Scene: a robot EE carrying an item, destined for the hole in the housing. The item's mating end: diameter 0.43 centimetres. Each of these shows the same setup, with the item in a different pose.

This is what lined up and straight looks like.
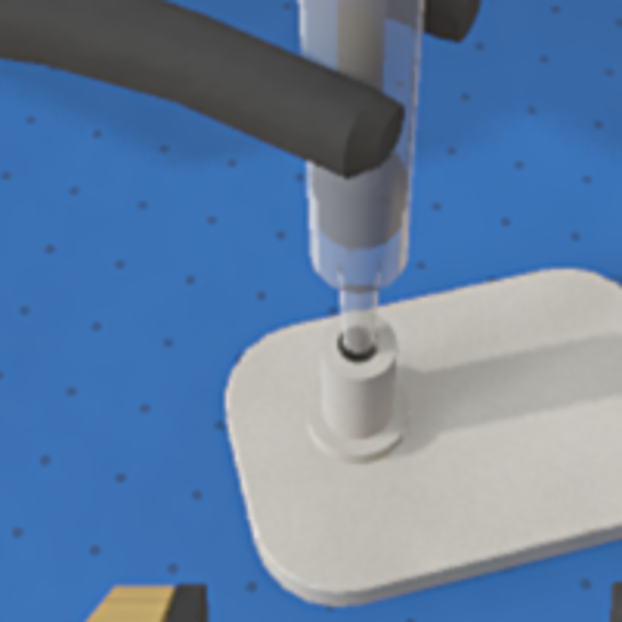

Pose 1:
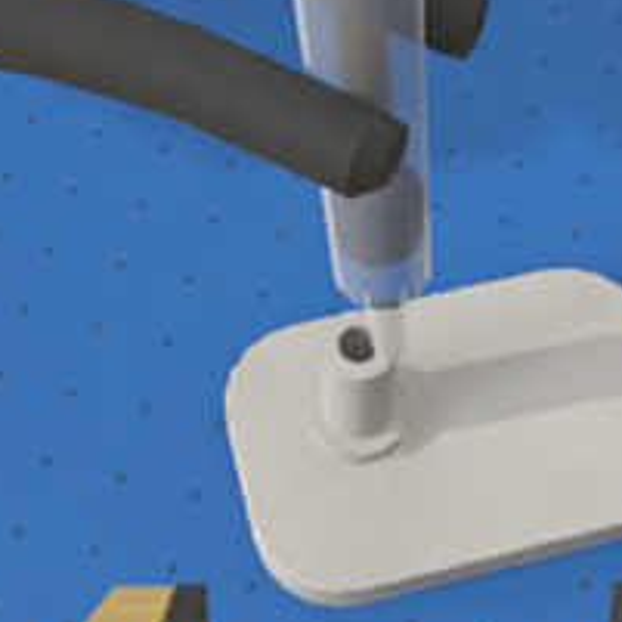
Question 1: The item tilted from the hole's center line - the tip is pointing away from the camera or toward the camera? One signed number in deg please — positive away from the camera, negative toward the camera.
1
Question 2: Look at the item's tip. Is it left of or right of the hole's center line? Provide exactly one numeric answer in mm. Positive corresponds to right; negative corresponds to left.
3.6
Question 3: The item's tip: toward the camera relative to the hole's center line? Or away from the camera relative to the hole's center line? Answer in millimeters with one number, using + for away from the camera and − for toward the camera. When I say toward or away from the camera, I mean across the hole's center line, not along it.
-1.9
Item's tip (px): (389, 353)
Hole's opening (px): (358, 344)
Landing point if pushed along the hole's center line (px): (389, 359)
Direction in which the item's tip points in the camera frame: [0.02, 0.45, 0.89]

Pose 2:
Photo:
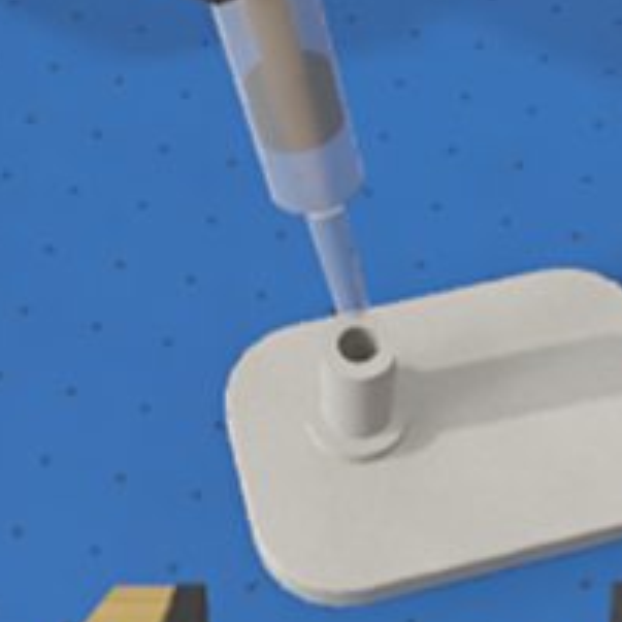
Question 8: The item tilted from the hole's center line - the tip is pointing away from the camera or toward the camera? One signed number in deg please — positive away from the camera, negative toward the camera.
-16
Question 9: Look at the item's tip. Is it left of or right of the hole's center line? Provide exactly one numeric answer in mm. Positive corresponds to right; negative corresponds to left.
-0.6
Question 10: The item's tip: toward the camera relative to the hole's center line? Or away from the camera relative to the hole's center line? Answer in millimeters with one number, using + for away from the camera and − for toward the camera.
2.5
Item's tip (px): (353, 310)
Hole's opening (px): (358, 344)
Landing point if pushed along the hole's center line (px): (353, 325)
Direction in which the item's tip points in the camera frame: [0.16, 0.68, 0.72]

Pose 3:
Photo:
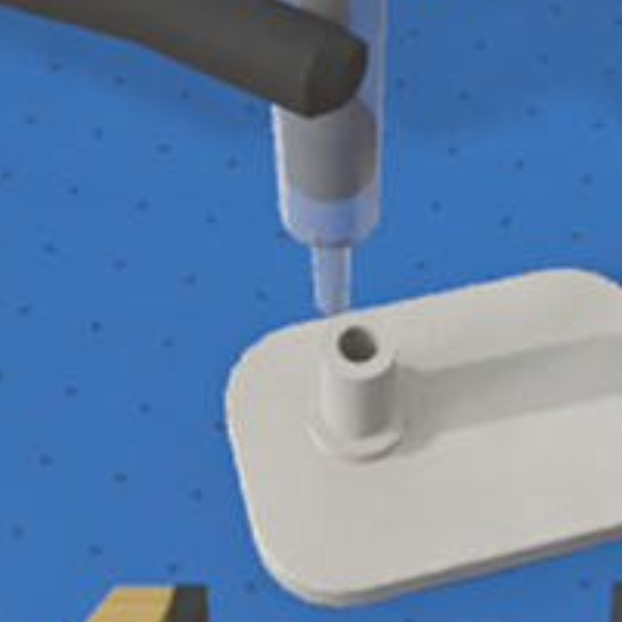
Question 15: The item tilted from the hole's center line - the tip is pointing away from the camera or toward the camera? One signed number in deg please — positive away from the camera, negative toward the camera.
0
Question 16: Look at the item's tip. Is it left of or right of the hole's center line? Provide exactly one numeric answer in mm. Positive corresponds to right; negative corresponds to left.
-2.9
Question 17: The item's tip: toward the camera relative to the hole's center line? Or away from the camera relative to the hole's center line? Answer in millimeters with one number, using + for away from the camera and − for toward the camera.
2.0
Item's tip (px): (332, 301)
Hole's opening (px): (358, 344)
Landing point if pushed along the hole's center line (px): (333, 329)
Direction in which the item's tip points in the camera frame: [-0.04, 0.46, 0.89]

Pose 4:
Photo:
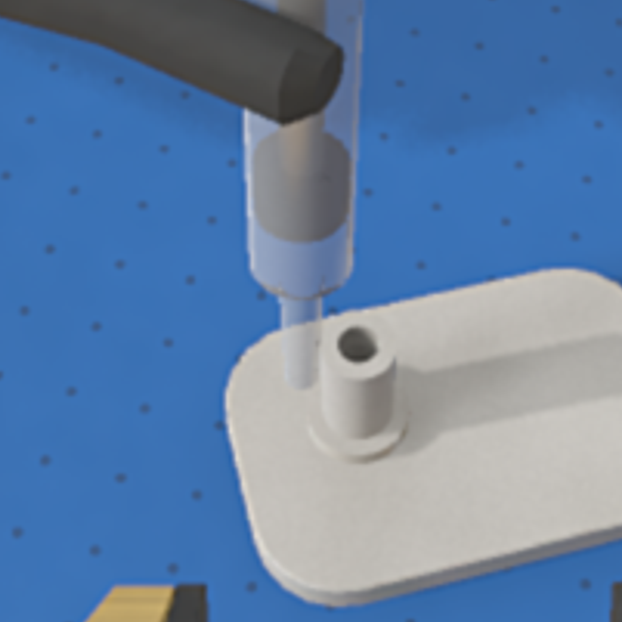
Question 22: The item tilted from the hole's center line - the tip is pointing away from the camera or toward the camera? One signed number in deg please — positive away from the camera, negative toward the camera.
-10
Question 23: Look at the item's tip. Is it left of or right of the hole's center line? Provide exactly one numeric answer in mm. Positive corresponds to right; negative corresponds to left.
-6.4
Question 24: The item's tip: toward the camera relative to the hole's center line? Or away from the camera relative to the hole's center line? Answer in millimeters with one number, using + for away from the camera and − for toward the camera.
-8.0
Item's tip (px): (301, 376)
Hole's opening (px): (358, 344)
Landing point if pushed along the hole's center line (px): (303, 408)
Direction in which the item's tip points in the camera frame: [-0.07, 0.60, 0.79]

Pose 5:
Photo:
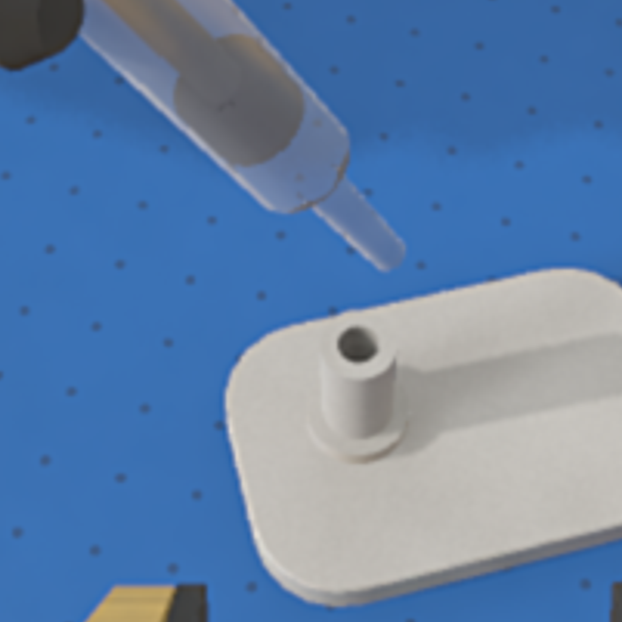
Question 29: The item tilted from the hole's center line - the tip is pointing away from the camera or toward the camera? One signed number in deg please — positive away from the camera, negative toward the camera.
4
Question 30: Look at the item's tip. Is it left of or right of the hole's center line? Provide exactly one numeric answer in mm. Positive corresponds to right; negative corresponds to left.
3.1
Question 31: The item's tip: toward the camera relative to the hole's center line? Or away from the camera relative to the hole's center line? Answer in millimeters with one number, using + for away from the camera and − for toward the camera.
-2.8
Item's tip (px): (389, 254)
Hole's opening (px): (358, 344)
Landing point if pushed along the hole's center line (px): (384, 366)
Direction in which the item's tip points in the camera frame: [0.40, 0.37, 0.84]

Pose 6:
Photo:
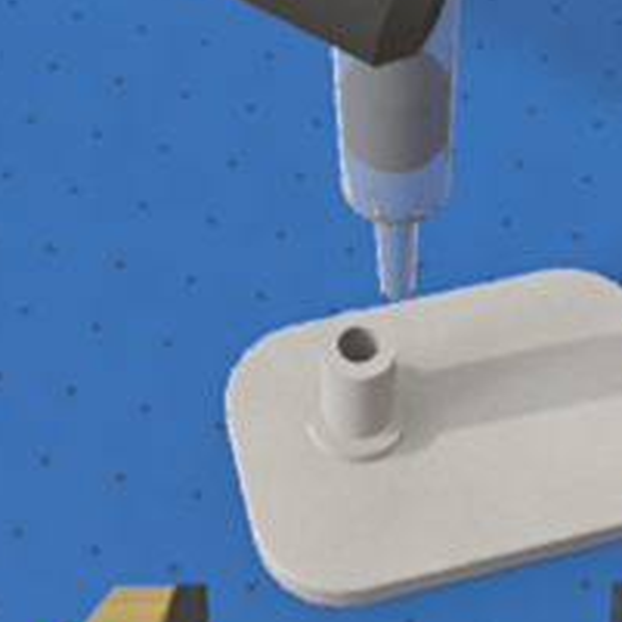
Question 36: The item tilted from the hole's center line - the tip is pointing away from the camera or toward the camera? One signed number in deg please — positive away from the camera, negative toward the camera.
0
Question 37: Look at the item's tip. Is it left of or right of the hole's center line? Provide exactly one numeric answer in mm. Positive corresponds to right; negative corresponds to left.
4.0
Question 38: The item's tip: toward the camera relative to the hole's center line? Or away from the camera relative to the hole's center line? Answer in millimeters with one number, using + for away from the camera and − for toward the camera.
-3.2
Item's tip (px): (397, 284)
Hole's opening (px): (358, 344)
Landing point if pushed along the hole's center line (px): (392, 370)
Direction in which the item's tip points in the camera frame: [-0.01, 0.46, 0.89]

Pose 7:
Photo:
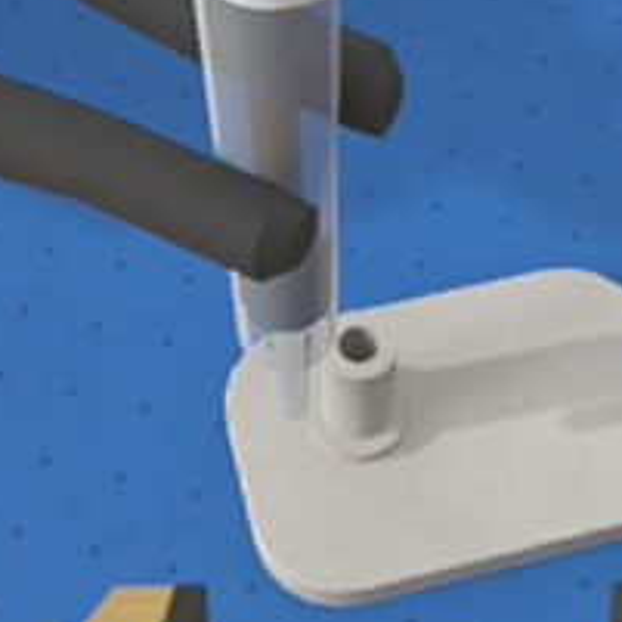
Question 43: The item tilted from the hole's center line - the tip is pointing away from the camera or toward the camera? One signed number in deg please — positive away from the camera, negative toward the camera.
1
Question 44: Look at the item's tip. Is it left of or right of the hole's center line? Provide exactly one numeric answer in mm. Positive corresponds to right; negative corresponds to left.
-7.6
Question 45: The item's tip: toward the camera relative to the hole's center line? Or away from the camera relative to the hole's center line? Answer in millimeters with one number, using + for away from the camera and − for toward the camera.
-8.0
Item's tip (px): (293, 406)
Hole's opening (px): (358, 344)
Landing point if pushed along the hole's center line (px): (293, 410)
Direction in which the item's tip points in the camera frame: [-0.06, 0.44, 0.89]
